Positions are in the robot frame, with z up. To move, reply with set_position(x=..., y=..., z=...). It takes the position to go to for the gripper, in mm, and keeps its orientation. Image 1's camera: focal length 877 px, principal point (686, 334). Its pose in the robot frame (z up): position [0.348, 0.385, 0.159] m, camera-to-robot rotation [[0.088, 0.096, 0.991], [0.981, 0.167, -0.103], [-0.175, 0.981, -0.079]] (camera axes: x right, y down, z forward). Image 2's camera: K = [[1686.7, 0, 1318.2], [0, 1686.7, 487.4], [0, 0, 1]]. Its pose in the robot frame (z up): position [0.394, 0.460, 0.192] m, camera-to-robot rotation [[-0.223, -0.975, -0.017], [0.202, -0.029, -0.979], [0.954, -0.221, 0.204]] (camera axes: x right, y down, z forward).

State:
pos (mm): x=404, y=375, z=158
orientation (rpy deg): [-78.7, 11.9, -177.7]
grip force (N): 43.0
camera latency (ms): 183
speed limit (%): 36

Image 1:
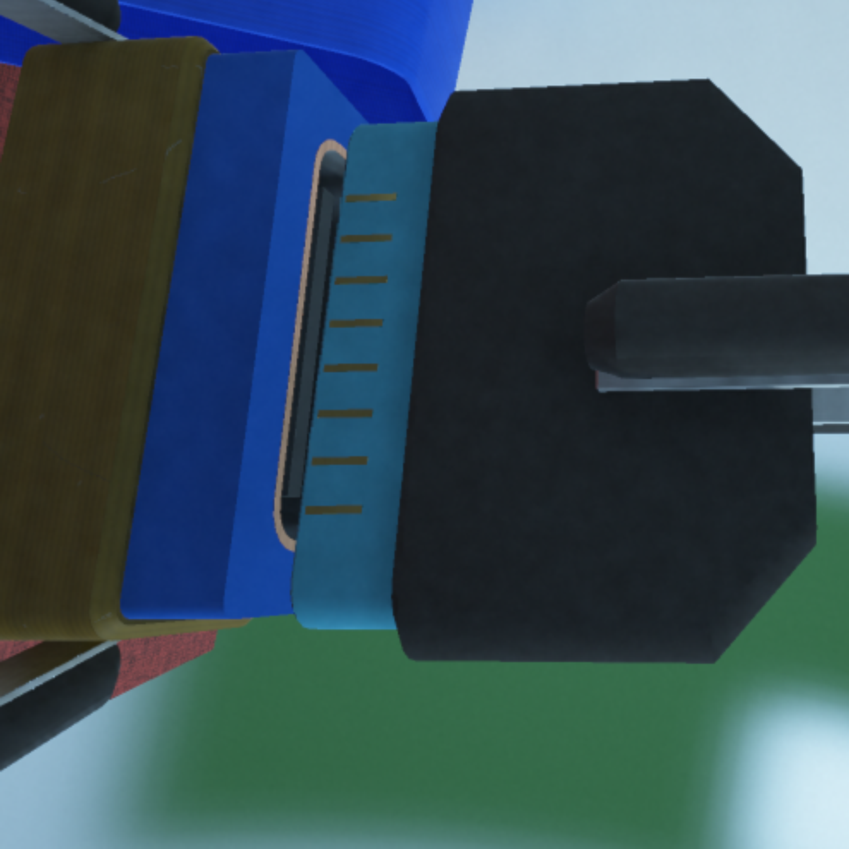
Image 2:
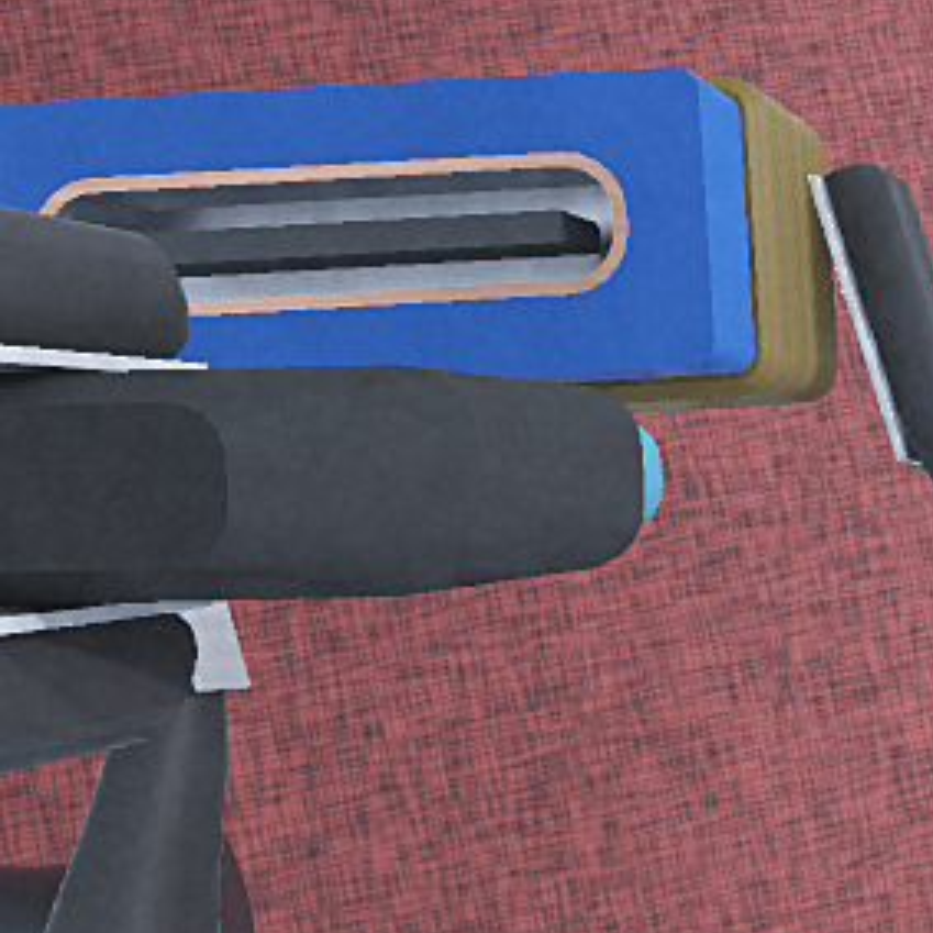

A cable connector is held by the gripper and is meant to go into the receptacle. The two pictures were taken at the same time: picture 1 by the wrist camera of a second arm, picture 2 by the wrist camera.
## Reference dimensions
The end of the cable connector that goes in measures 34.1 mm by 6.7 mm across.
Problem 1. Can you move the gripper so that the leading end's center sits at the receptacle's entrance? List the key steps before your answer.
Now at x=404, y=375, z=158
Move by x=16, y=-11, z=-1
x: 404 + 16 = 420
y: 375 - 11 = 364
z: 158 - 1 = 157
=> set_position(x=420, y=364, z=157)
